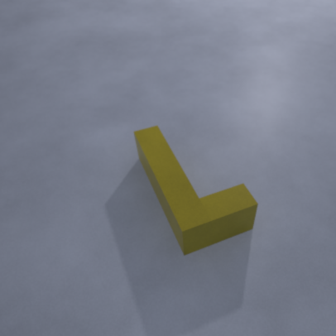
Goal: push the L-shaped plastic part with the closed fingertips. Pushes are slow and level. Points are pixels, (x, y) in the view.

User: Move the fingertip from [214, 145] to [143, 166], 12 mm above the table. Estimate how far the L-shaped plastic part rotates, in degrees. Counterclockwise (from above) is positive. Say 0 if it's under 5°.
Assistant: 32
